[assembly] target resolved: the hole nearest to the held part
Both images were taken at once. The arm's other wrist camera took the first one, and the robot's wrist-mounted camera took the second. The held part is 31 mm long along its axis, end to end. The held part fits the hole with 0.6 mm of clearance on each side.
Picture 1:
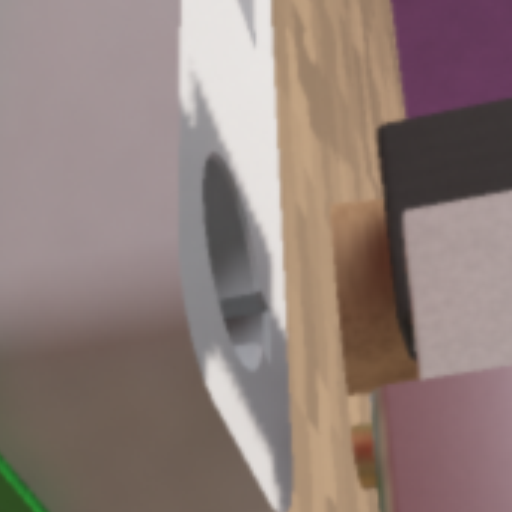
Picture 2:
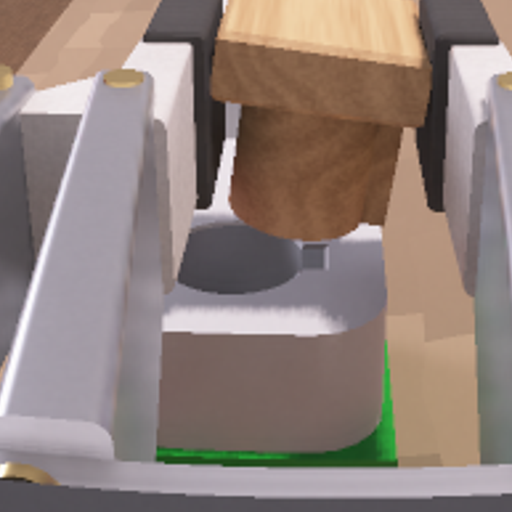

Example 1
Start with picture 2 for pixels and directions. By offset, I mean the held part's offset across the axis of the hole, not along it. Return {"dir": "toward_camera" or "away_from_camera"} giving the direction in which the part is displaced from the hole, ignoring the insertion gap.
{"dir": "toward_camera"}
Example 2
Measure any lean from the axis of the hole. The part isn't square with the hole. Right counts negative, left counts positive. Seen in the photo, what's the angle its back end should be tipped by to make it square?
8°
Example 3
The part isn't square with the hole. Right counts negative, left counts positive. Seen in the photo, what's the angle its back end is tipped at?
-8°
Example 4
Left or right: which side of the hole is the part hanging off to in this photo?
right
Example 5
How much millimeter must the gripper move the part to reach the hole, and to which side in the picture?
9.6 mm to the left
